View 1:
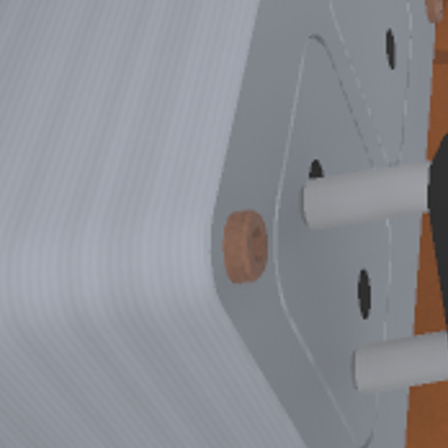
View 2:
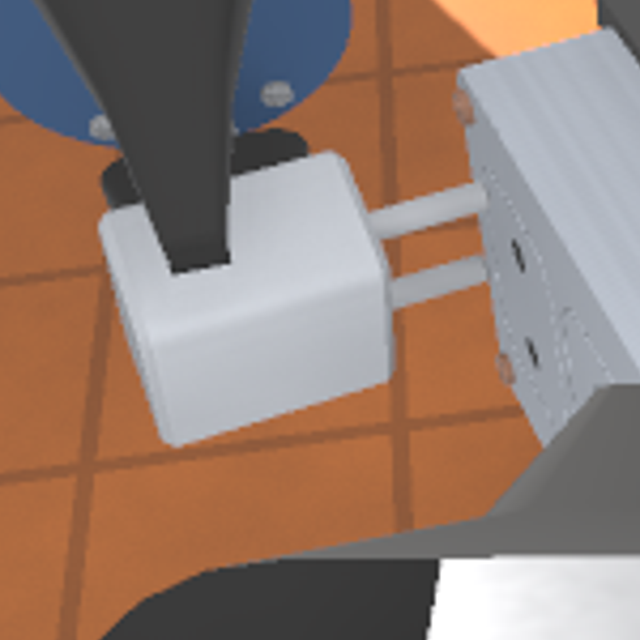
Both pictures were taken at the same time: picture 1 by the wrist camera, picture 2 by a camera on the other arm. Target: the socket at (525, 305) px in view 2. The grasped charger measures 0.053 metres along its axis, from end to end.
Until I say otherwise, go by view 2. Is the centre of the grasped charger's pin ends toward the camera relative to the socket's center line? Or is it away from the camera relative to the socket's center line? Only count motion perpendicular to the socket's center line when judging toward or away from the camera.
Away

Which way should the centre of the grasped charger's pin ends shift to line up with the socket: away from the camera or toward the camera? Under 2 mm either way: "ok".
Toward

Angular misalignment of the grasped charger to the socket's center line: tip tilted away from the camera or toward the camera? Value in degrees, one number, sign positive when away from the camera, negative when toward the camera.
2

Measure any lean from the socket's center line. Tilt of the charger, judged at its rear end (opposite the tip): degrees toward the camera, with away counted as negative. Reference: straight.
2°

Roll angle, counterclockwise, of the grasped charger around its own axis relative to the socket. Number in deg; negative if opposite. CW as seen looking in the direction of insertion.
-18

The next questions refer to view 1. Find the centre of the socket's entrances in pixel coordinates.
[342, 243]

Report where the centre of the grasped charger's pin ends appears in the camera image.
[331, 291]

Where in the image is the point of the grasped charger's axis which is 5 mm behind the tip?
[388, 281]

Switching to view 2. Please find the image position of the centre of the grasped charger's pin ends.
[485, 231]

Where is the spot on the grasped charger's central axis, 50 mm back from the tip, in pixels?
[153, 329]

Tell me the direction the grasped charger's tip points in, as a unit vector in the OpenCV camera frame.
[0.92, -0.29, 0.28]

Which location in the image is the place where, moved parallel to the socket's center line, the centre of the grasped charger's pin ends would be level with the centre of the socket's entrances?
[498, 227]

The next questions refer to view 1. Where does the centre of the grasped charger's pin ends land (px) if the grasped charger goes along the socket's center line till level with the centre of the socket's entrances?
[309, 294]

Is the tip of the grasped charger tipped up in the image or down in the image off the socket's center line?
Down

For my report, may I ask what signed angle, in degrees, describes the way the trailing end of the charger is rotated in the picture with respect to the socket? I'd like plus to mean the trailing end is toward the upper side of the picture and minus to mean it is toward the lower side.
+2°

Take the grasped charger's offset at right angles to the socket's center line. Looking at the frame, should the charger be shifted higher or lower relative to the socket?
Higher
